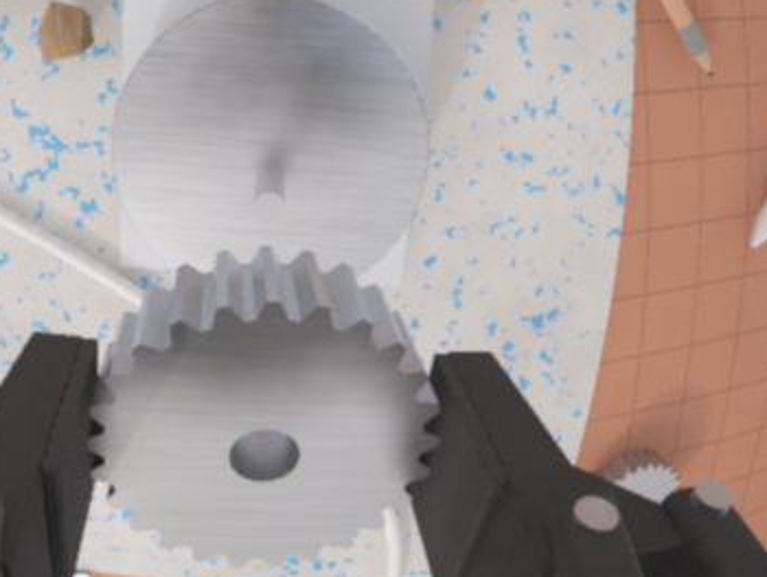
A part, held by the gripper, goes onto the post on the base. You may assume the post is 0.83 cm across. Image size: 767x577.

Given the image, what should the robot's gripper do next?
Tilt the part's tail end 5 deg left and 2 deg closer to the camera, pivoting on its leading end. Move the part 3.4 mm farther from the camera. Then guide it straight on.

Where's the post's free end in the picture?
(269, 208)

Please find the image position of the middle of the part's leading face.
(259, 388)

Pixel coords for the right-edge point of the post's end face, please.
(285, 209)

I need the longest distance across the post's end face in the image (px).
33 px

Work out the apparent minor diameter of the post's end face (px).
31 px

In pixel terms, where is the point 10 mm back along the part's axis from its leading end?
(263, 435)

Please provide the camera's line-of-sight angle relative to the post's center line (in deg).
19 deg

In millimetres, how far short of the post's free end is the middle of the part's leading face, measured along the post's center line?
85.7 mm

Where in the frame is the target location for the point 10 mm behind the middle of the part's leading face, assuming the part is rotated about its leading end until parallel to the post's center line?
(256, 432)

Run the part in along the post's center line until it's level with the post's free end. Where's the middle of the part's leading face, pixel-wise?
(270, 195)
